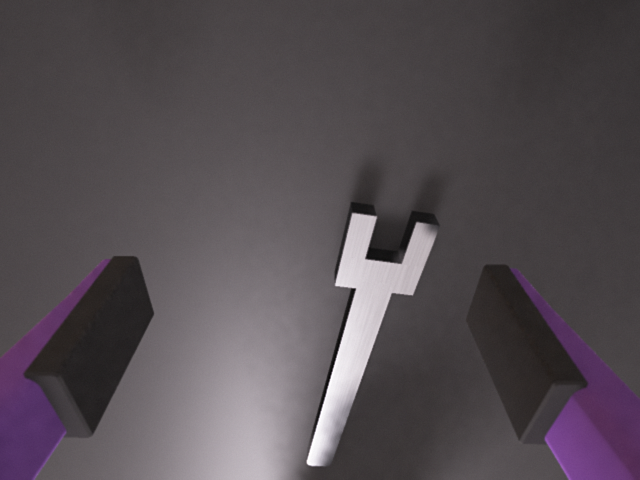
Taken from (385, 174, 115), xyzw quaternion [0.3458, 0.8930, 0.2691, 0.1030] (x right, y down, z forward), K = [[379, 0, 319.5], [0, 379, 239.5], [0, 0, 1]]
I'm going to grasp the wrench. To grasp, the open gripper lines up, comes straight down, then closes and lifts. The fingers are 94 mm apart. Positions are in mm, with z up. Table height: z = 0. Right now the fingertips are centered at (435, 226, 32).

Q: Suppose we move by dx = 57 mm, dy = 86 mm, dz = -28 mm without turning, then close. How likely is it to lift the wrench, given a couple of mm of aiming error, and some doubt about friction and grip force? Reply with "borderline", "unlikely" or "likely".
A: likely

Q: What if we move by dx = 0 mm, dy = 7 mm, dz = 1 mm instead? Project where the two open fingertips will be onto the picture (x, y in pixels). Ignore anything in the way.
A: (167, 301) and (486, 308)

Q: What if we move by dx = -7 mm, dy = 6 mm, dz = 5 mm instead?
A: (174, 296) and (512, 303)
